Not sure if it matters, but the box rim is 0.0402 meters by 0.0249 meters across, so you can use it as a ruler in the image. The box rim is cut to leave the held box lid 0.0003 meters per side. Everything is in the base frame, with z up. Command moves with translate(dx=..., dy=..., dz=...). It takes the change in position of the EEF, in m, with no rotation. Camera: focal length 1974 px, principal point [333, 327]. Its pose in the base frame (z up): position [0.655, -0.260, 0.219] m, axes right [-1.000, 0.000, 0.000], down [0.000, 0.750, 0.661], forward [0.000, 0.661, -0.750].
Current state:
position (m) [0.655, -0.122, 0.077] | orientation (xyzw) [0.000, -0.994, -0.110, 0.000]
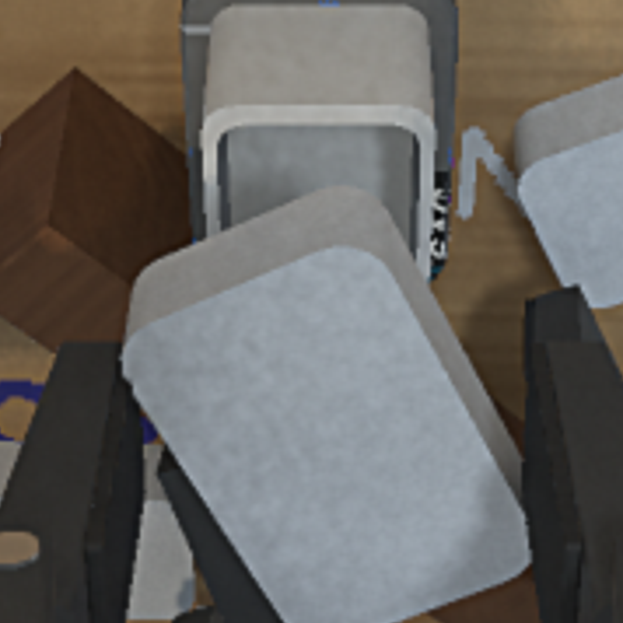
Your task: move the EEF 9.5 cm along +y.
translate(dx=0.000, dy=0.095, dz=0.000)
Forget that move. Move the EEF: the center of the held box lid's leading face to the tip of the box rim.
translate(dx=0.002, dy=0.001, dz=-0.023)
